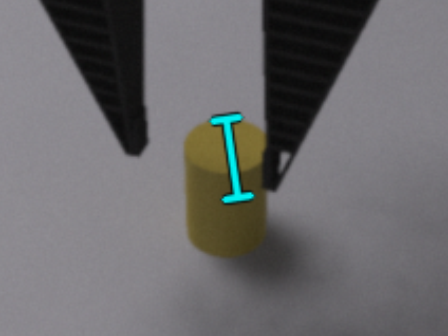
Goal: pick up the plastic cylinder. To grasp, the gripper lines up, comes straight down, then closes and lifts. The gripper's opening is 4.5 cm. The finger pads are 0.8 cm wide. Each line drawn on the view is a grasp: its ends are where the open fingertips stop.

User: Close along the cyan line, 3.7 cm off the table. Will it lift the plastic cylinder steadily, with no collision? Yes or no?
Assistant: Yes
